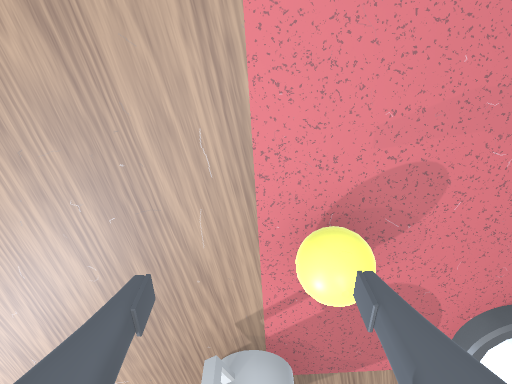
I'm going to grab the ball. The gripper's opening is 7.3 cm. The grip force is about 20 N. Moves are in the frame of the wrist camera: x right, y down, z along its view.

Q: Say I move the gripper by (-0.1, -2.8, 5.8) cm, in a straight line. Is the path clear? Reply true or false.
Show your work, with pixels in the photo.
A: Path of the gripper's tip: (254, 284) to (253, 201)
Height above the table: 10.4 cm to 3.9 cm
Nothing is in the way.
Answer: true
